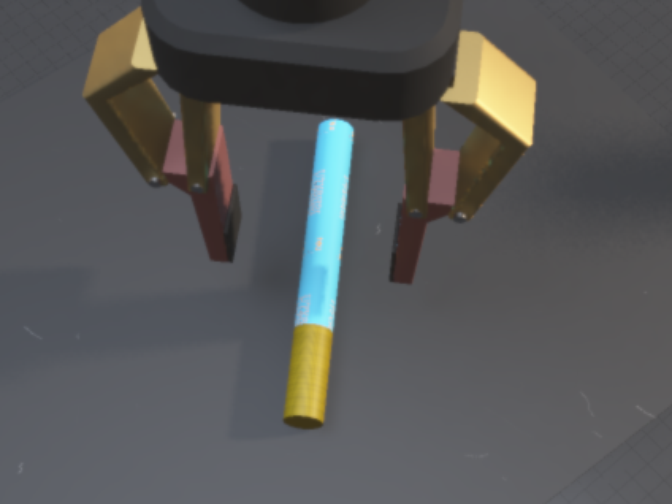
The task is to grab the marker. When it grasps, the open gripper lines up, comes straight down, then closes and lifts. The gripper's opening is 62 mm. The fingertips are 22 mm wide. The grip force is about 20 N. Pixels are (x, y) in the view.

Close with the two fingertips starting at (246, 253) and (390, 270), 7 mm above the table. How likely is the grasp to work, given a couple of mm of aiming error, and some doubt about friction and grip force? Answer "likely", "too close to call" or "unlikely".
likely
